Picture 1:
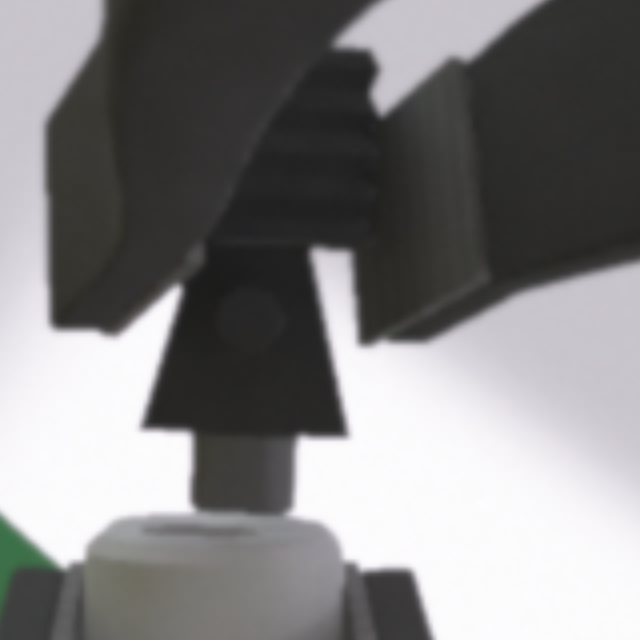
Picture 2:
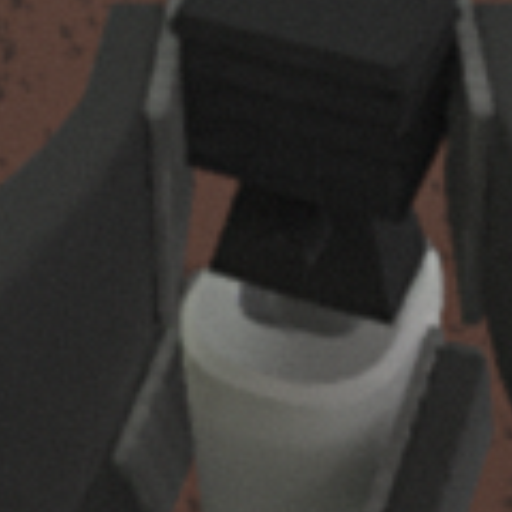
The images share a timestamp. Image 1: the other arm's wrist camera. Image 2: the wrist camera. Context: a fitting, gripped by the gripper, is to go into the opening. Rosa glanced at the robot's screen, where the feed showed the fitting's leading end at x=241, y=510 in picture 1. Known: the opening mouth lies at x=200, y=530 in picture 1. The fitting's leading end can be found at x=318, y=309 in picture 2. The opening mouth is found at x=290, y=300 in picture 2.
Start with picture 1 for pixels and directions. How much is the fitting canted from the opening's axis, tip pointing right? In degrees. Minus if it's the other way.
-1
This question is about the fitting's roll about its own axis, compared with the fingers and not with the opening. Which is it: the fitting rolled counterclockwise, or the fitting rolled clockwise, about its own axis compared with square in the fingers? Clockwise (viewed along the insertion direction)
clockwise
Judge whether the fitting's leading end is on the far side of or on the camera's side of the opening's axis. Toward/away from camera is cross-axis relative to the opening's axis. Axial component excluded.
camera's side
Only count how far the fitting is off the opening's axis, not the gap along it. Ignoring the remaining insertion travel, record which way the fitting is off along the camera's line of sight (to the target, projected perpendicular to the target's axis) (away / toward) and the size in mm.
Toward, 1.9 mm
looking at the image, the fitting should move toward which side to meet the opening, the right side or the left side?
the left side
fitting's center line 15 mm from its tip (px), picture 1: x=249, y=325
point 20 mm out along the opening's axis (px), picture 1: x=203, y=287
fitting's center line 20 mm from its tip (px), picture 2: x=319, y=148
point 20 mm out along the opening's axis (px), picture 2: x=283, y=139
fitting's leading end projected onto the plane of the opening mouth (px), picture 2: x=319, y=323
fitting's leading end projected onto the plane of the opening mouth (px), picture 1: x=241, y=534
